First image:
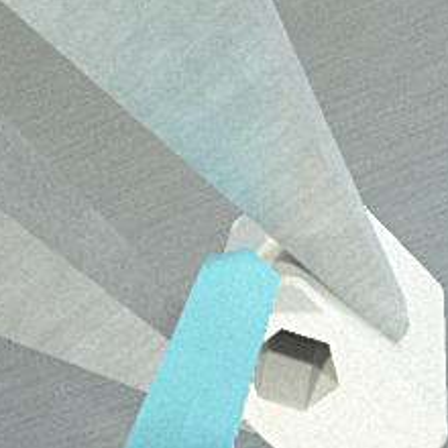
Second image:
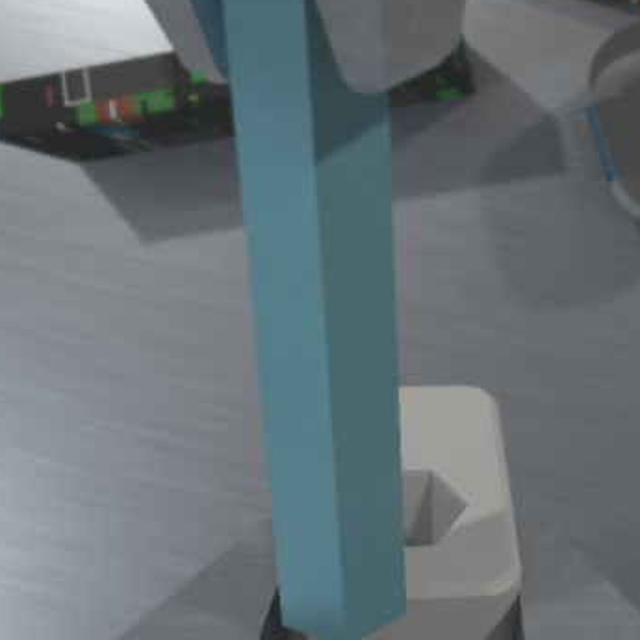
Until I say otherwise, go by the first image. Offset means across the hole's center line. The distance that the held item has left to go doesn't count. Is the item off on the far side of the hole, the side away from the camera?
No

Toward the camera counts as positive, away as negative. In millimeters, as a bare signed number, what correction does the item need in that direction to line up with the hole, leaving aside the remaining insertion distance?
-12.8

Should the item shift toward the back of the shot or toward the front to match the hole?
Toward the back

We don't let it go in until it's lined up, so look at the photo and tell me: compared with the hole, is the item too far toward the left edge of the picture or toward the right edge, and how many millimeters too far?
Toward the left edge, 10.1 mm

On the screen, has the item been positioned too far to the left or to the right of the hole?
It has been positioned too far to the left.

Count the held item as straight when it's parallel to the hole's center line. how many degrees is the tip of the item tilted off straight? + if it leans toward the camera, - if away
-2.1°
